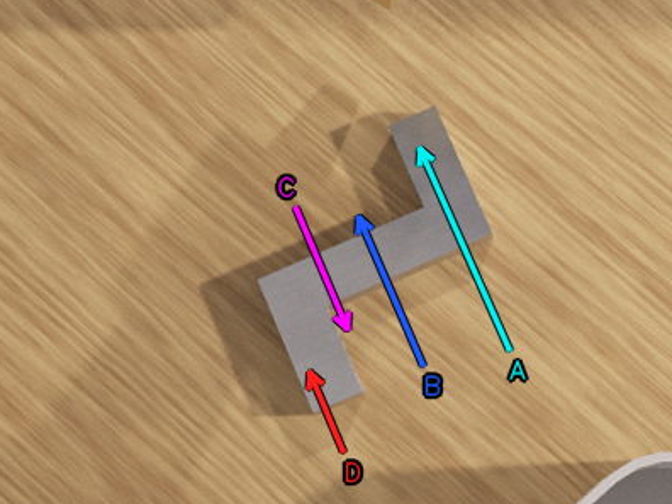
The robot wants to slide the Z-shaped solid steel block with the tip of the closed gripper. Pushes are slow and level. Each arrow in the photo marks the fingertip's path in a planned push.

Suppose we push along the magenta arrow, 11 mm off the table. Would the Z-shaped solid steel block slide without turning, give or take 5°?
No.
